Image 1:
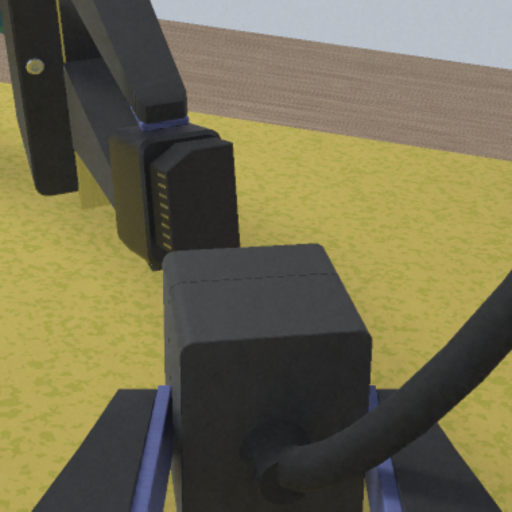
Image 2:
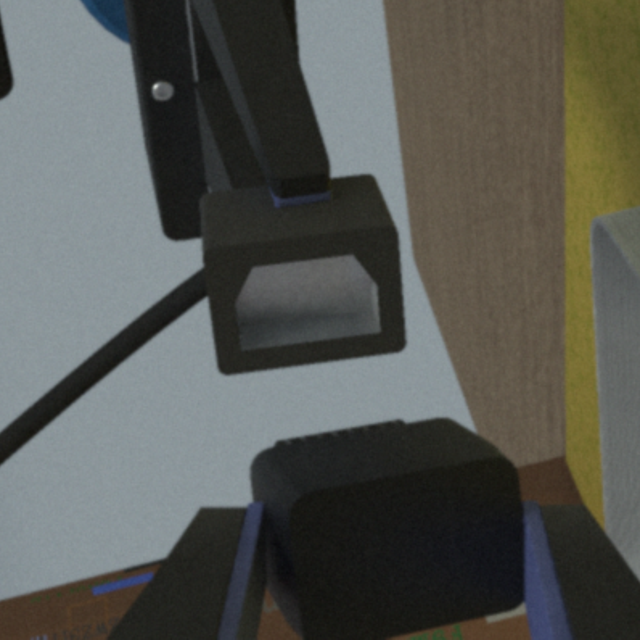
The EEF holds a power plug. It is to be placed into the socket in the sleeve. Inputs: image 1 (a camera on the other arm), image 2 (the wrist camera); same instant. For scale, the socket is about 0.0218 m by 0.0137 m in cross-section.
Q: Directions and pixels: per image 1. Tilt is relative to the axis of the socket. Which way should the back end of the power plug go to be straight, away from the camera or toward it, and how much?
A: Toward the camera, 5 degrees.

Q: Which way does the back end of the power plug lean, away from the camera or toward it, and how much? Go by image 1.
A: Away from the camera, 5 degrees.

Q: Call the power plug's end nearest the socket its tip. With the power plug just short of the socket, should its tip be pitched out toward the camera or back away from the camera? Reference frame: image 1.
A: Back away from the camera

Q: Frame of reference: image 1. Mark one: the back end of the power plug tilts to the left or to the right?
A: left

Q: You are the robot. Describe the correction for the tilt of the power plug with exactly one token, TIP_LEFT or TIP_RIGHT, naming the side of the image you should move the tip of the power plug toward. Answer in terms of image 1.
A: TIP_LEFT

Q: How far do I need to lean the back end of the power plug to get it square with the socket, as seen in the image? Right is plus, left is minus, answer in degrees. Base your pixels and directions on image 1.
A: 19°
